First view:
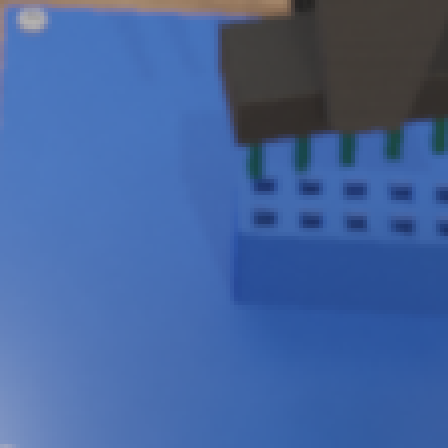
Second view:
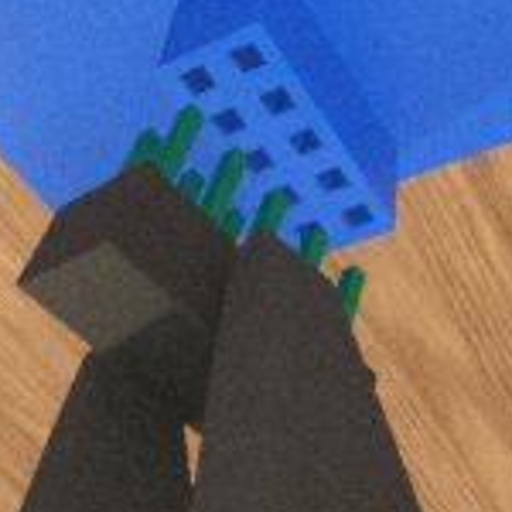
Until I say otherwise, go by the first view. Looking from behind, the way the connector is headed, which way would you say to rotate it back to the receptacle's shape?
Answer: Clockwise.
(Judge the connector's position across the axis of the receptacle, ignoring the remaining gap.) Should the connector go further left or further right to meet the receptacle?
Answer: right
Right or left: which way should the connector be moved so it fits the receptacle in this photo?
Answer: right
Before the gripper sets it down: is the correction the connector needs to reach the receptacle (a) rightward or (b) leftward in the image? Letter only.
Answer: a
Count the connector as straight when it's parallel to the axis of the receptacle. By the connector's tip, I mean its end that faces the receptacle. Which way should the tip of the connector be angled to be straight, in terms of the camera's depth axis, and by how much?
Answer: Toward the camera, 10°
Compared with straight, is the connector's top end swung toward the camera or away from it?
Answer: The top end is swung toward the camera.
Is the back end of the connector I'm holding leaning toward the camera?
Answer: Yes.
